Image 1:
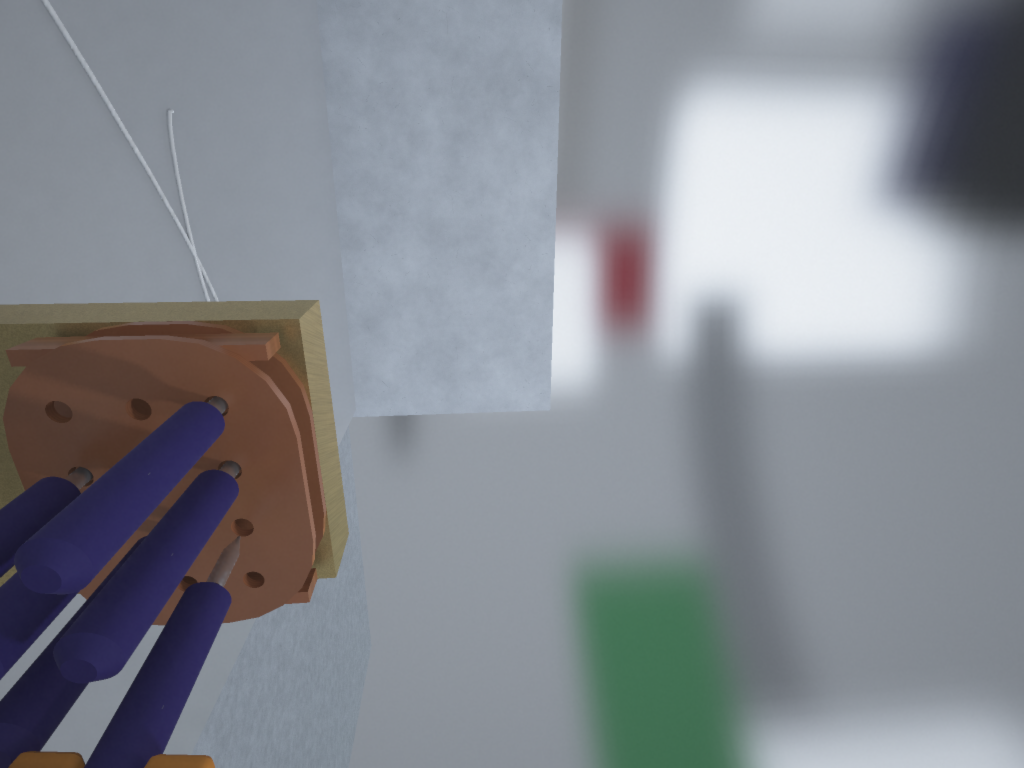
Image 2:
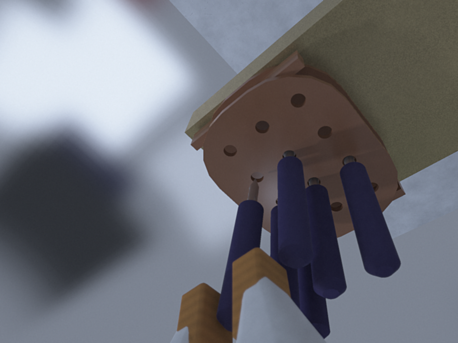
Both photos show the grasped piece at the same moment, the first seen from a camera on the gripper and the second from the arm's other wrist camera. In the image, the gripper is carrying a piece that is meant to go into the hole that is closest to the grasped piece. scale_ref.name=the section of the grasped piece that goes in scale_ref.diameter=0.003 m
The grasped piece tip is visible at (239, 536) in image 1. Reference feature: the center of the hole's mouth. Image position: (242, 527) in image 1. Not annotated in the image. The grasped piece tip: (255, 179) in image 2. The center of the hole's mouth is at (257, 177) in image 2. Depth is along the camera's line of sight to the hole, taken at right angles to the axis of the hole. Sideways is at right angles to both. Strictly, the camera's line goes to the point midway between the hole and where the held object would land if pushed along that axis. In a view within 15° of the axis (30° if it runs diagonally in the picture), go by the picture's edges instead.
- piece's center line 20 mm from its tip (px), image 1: (195, 622)
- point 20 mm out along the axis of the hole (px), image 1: (195, 606)
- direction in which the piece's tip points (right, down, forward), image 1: [-0.12, -0.40, 0.91]
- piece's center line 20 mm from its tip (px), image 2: (249, 221)
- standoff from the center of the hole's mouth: 1.9 mm
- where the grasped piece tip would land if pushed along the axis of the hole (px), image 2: (255, 175)
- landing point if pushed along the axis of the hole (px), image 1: (242, 530)
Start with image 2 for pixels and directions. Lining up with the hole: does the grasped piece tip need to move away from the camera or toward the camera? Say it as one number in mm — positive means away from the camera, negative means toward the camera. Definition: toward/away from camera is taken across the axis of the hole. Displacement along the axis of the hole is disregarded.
0.6
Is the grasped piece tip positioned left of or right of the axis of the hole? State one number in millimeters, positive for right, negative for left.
-0.5
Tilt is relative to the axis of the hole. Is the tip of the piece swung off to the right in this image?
Yes.
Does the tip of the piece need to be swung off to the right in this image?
No.
